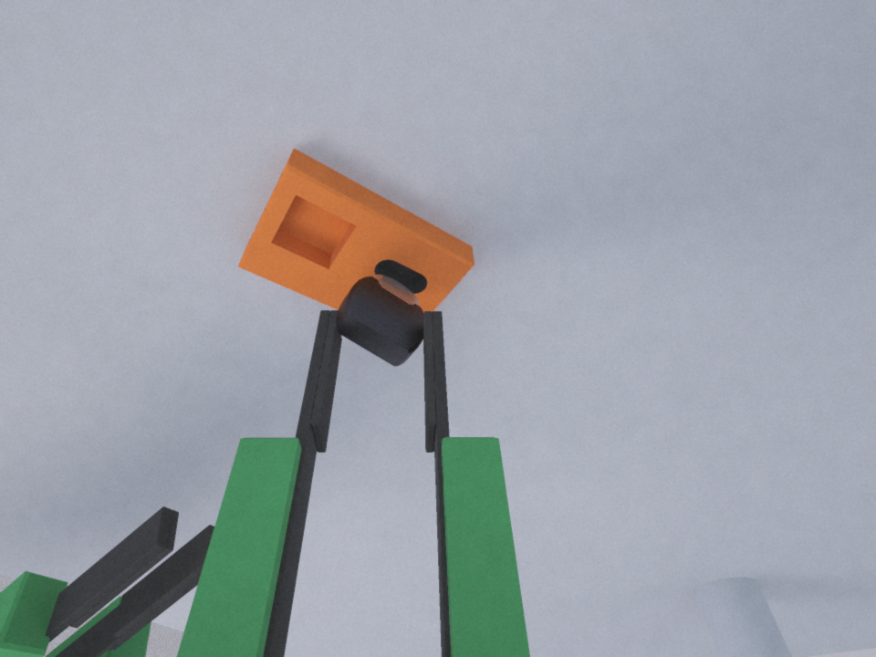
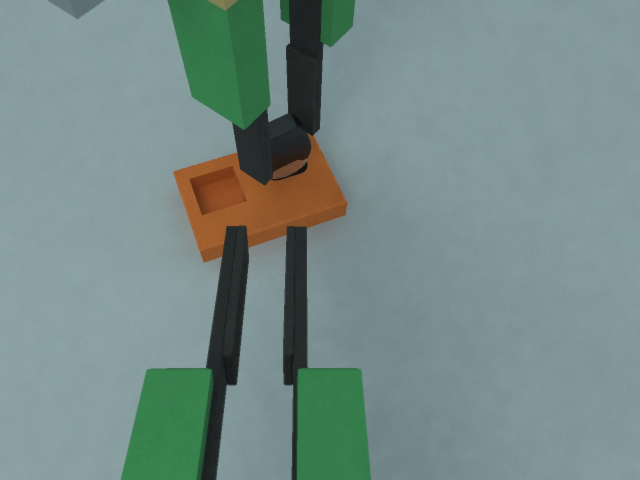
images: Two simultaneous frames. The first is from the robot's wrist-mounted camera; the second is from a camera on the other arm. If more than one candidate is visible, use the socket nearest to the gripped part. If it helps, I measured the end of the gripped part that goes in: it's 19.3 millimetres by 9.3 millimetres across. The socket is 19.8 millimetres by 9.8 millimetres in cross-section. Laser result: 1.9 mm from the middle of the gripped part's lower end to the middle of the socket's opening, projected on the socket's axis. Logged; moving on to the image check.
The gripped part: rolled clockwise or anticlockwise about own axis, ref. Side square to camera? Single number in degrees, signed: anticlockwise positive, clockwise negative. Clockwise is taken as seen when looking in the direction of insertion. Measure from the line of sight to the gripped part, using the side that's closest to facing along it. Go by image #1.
-12
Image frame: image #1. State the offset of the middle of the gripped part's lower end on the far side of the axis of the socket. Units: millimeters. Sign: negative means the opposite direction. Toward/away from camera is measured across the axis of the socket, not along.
+2.5
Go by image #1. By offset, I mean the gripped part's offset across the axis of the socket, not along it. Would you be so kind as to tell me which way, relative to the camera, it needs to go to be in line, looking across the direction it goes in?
Toward the camera
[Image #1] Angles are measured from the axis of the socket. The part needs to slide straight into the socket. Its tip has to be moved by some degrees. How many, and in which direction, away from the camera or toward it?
7 degrees, toward the camera.
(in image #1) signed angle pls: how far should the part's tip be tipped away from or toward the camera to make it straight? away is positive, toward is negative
-7°
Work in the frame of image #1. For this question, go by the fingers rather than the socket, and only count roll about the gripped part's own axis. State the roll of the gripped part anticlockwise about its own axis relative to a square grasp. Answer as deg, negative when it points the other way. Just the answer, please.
-31
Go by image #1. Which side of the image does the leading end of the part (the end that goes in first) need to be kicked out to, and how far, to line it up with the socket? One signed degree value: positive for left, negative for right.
11°
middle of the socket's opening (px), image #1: (401, 277)
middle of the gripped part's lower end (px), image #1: (396, 286)
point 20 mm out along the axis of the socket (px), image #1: (400, 316)
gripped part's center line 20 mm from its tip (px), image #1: (382, 319)
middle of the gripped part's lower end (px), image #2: (288, 171)
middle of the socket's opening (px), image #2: (286, 168)
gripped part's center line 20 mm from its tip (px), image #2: (277, 146)
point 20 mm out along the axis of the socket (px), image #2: (285, 140)
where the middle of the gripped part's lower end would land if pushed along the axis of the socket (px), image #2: (288, 173)
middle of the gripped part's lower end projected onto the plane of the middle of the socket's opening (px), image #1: (396, 282)
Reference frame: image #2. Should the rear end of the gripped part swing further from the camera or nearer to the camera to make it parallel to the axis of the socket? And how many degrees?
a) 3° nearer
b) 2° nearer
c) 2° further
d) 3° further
d
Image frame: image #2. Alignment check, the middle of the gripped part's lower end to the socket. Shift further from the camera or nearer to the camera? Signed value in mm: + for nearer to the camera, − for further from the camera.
-2.9
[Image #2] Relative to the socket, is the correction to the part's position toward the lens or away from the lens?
Away from the lens
